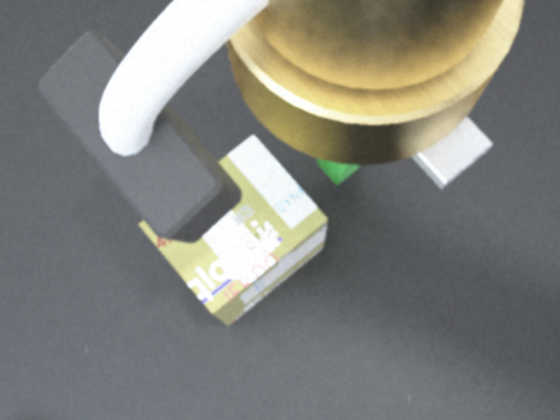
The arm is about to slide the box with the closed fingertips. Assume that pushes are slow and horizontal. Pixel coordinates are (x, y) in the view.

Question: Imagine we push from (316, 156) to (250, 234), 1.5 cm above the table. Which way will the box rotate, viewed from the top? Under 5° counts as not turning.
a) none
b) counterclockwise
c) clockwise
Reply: a
